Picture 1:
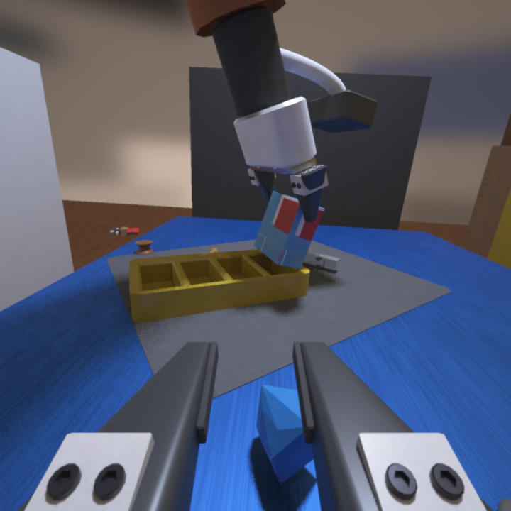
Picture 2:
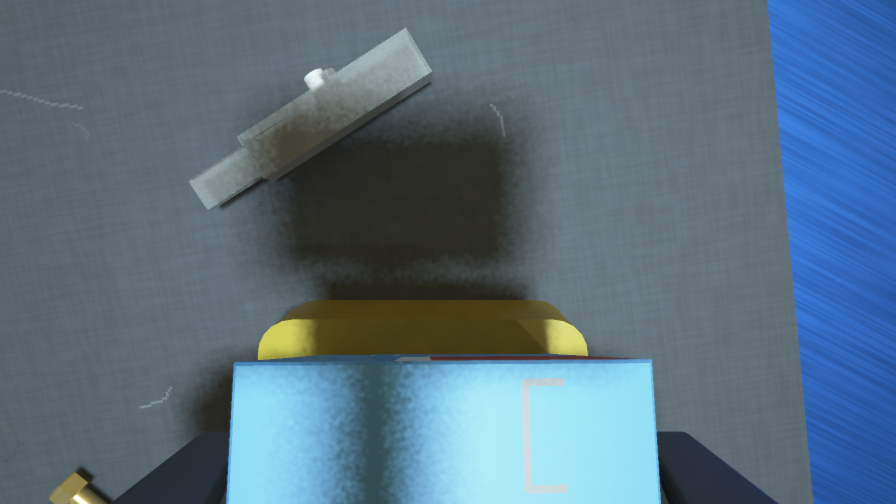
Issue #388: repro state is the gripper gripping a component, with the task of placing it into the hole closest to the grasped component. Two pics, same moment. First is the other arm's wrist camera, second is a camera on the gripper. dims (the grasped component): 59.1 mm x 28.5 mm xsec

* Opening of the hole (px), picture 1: (272,262)
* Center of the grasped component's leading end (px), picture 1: (275,257)
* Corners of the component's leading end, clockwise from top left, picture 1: (254,246), (274,250), (299,269), (277,264)
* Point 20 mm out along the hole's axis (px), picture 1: (273,244)
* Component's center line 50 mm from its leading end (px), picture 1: (291,213)
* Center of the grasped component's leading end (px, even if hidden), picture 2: (436,410)
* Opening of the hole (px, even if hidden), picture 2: (441,419)
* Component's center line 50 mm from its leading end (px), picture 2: (442,446)
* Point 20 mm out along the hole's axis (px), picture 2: (441,456)
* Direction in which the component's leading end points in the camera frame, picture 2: [-0.04, 0.15, 0.99]
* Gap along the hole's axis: 5.1 mm
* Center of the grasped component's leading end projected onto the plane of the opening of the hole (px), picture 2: (436,403)
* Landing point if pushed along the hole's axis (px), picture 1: (275,261)

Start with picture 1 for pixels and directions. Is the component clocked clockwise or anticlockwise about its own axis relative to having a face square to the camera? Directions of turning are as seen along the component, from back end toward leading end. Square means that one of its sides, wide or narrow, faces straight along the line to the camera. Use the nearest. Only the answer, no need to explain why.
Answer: Anticlockwise

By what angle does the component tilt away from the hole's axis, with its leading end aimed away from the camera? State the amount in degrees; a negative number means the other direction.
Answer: -6

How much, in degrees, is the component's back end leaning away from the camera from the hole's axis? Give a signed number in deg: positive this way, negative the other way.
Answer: +6

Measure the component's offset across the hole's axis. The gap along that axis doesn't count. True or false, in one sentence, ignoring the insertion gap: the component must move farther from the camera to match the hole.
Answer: False, it must not move farther from the camera.

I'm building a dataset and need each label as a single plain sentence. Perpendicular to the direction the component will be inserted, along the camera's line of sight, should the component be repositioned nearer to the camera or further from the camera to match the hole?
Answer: It should be repositioned nearer to the camera.

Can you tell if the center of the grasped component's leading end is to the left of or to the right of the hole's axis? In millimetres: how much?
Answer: Right, 3.3 mm

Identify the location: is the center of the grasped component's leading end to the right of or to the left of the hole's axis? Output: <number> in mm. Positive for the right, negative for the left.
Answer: +3.3

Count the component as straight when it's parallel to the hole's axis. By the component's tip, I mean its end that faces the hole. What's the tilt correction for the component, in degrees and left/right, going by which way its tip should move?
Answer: 15° right

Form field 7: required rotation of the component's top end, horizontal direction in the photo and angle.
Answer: Left, 15°

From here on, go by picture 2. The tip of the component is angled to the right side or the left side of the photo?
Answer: It is angled to the left side.

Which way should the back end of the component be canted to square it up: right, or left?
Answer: It should be canted left.

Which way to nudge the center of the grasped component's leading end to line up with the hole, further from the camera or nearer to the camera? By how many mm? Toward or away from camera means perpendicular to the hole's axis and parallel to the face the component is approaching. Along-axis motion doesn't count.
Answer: Further, 4.5 mm

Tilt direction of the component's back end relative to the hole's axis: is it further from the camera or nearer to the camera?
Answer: Nearer

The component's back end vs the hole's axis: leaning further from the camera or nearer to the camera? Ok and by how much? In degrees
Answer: Nearer, 16 degrees

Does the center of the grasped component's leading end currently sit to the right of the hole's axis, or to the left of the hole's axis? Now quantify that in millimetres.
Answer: Left, 1.5 mm

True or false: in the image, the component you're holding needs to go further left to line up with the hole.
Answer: False
